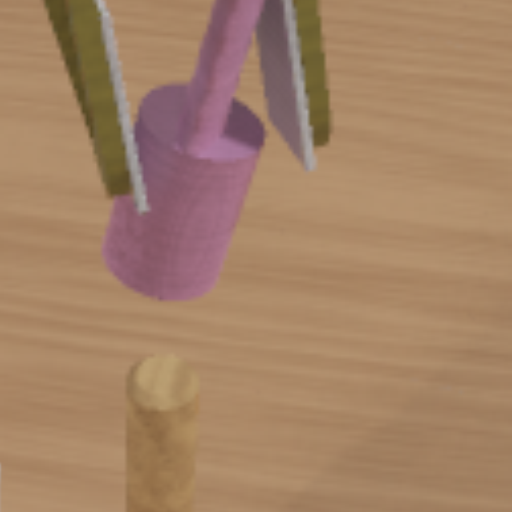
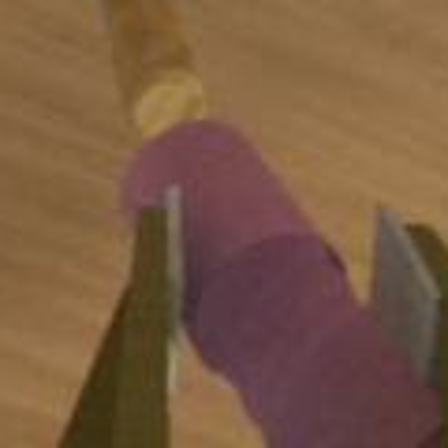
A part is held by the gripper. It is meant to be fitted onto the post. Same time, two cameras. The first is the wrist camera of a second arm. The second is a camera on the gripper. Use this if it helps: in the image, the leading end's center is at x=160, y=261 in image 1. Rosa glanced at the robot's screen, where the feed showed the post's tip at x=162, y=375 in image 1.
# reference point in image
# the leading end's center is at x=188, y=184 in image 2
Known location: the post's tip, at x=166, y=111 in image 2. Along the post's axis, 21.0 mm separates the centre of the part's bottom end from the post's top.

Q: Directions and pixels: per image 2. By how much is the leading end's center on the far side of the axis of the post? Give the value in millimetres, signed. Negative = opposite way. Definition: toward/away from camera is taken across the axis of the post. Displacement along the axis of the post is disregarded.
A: -1.8
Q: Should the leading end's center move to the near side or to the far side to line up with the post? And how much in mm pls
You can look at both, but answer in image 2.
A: far side, 1.8 mm
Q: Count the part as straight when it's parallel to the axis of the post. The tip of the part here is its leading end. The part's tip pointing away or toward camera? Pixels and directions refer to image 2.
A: toward
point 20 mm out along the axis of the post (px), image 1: x=165, y=275
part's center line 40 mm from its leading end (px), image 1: x=236, y=10
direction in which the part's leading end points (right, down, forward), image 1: [-0.28, 0.79, 0.54]
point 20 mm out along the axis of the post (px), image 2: x=188, y=193
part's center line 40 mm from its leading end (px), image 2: x=348, y=425
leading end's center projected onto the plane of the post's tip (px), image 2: x=165, y=98
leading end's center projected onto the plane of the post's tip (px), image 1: x=157, y=367
